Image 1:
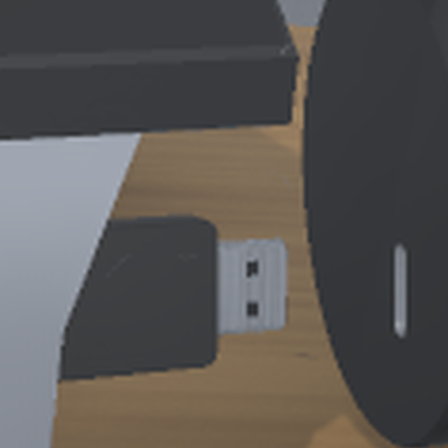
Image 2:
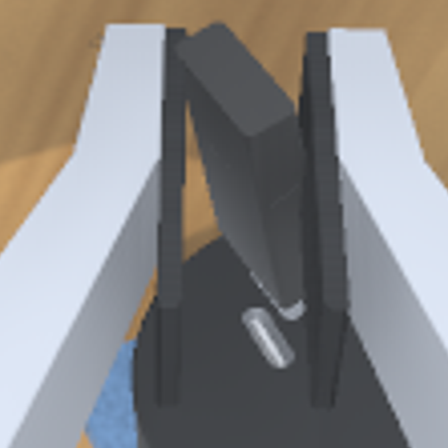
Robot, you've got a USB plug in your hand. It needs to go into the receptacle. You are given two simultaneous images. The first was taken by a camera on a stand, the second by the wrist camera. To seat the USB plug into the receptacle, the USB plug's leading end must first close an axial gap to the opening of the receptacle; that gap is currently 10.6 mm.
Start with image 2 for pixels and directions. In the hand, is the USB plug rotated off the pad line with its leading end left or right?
Right
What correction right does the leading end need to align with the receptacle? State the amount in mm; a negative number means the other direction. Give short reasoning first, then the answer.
Leading end at (277,290), receptacle at (268,337)
Gap along the axis ≈ 10.6 mm
Pushed straight in, it lands at (275,347)
Its miss has a component of 7.9 px right
Scale that way ≈ 9.01 px/mm
Offset = 7.9 / 9.01 = 0.9 mm
Answer: -0.9
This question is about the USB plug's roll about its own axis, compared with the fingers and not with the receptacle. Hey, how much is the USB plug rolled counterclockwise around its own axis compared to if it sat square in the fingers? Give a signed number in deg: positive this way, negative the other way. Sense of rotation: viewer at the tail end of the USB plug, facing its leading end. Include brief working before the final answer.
Across its leading end, its midline runs from (267,296) to (287,284)
Square in the fingers, that would run from (265,291) to (289,289)
So it's rolled about 32° counterclockwise
Answer: 32
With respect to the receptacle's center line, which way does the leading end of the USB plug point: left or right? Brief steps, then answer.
Leading end at (277,290)
30 mm back along its center line: (244,126)
If it were straight, that would be at (282,95)
The difference has a component of 37.5 px left
At about 11.07 px/mm, that's 37.5 / 11.07 = 3.4 mm
Its tail end leans asin(3.4 / 30) = 7° that way, so its leading end points right
Answer: Right
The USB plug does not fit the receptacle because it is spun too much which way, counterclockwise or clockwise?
counterclockwise
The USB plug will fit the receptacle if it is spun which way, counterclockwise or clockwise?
clockwise
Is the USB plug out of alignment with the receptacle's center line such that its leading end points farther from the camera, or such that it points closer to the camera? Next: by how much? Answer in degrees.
7° farther
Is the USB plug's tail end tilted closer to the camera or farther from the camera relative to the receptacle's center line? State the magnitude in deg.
7° closer
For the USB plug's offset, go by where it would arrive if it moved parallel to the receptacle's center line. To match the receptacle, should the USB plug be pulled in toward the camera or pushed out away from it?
Pushed out
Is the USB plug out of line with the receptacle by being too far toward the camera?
Yes
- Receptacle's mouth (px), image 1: (400,290)
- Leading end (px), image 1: (281,283)
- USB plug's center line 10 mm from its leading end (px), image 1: (170,292)
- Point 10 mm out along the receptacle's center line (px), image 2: (269,283)
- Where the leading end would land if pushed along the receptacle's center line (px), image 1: (399,273)
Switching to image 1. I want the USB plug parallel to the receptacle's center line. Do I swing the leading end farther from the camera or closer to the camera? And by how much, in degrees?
10° closer
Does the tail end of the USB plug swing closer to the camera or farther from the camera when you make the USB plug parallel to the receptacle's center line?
Farther
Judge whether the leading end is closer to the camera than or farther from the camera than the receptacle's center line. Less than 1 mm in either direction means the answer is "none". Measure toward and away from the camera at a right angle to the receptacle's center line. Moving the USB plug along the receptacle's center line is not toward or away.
none
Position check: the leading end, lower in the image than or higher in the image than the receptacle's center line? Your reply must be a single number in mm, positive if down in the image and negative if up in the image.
-1.5
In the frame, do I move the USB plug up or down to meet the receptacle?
down
